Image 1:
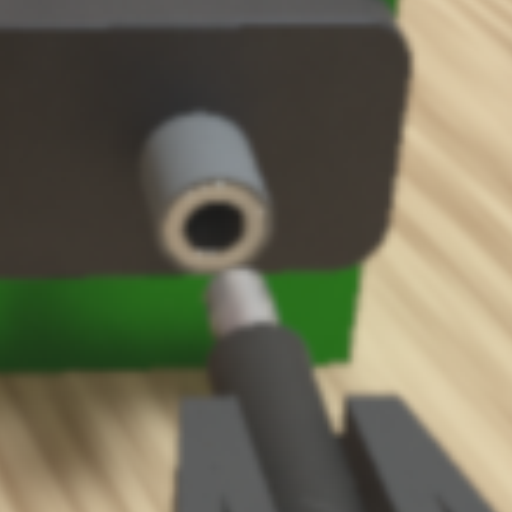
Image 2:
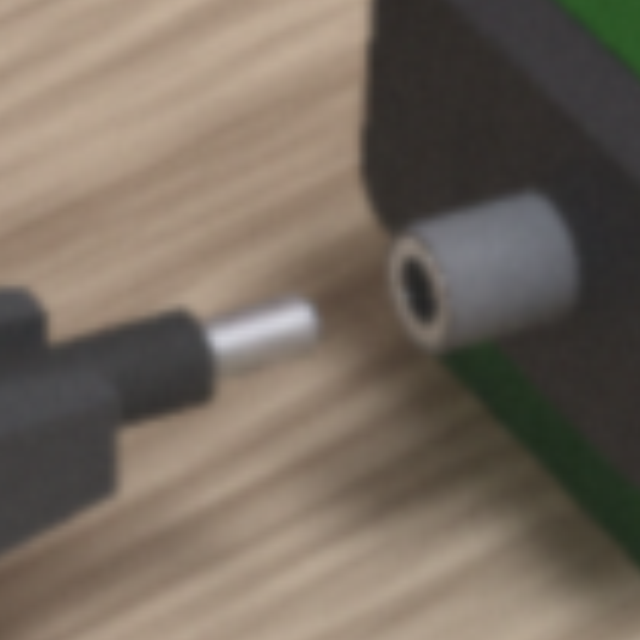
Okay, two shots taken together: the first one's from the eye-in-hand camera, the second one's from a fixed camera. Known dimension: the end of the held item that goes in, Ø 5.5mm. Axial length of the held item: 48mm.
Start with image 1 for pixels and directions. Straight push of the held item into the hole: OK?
Yes. It's lined up and straight, so guide it straight in.
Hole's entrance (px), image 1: (214, 227)
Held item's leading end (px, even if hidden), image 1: (234, 289)
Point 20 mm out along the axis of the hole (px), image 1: (253, 352)
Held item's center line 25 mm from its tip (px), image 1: (290, 470)
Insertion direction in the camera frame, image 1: [-0.05, -0.51, 0.86]
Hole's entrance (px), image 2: (419, 290)
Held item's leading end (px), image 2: (309, 322)
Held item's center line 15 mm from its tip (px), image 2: (150, 368)
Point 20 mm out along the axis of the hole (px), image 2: (208, 351)
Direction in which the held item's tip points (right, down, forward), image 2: [0.93, -0.26, 0.28]
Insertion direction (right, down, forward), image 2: [0.93, -0.26, 0.28]
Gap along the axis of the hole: 10.5 mm
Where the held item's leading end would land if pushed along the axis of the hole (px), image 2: (419, 290)
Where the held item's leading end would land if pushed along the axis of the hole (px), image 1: (214, 227)
